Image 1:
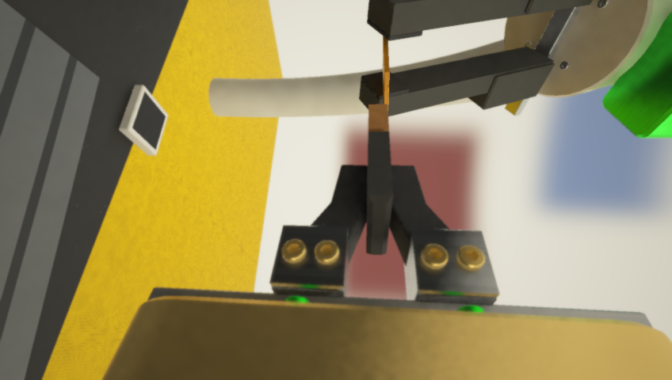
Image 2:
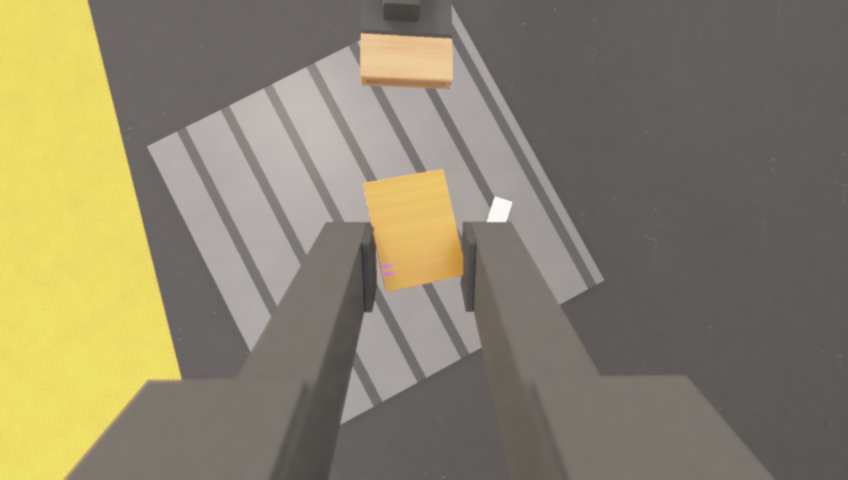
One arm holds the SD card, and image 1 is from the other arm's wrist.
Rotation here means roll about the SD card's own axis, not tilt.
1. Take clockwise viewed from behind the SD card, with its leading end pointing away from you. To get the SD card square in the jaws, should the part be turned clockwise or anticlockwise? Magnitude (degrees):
Anticlockwise, 8°
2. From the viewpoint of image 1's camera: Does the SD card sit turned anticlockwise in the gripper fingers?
Yes
